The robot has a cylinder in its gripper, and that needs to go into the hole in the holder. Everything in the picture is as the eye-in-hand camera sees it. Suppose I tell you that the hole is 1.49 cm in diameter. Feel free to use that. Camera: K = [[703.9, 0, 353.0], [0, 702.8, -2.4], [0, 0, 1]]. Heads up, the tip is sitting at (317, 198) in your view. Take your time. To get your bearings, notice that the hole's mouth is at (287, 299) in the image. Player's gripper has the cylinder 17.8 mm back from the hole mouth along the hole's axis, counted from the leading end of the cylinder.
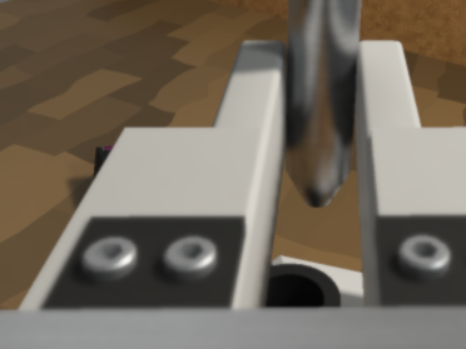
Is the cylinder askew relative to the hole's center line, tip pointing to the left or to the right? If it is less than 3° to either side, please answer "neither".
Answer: neither
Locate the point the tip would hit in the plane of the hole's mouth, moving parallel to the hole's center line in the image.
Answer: (316, 270)
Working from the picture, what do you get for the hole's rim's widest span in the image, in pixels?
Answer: 75 px
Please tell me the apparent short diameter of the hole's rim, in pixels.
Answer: 54 px
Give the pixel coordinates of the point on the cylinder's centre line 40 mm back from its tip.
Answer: (324, 17)
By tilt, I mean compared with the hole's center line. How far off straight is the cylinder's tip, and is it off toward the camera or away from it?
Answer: 2°, away from the camera
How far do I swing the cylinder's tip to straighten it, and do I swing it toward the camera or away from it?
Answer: 2°, toward the camera
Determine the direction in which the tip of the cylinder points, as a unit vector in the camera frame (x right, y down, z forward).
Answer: [-0.05, 0.93, 0.36]
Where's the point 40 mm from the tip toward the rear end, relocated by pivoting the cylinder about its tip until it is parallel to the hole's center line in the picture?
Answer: (318, 14)
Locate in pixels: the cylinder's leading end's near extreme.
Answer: (317, 207)
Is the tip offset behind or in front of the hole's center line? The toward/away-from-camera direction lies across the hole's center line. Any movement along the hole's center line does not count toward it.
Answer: Behind
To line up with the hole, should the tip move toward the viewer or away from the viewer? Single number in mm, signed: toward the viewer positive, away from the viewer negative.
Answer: 8.3
